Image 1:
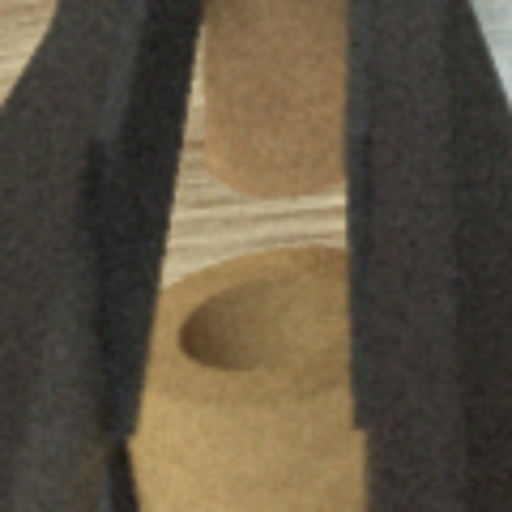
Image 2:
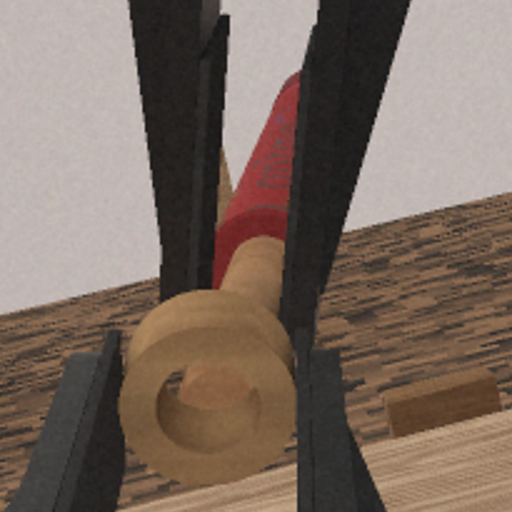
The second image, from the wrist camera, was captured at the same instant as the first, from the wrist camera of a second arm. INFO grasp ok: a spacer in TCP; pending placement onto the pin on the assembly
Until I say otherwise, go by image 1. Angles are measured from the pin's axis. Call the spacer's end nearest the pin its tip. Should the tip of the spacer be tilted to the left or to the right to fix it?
The tip should be tilted to the right.
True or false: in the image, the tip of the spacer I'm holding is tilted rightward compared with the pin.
False
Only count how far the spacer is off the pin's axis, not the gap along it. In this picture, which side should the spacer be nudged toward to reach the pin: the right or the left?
It should be nudged toward the right.
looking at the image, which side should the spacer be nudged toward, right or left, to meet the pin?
right
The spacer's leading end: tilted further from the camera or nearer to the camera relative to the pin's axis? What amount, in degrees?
nearer, 1°
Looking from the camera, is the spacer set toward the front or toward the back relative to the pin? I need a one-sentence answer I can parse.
It is set toward the front.
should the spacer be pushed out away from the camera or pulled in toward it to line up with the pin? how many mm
pushed out away from the camera, 7 mm
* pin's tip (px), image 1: (284, 168)
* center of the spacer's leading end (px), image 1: (267, 321)
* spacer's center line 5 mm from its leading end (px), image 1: (280, 401)
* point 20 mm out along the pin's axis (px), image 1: (287, 482)
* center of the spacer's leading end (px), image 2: (210, 365)
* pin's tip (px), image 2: (219, 404)
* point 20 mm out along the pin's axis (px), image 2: (188, 498)
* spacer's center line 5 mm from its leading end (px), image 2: (209, 388)
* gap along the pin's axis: 6 mm
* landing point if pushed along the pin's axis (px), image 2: (219, 342)
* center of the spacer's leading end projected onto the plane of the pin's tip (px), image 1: (266, 224)
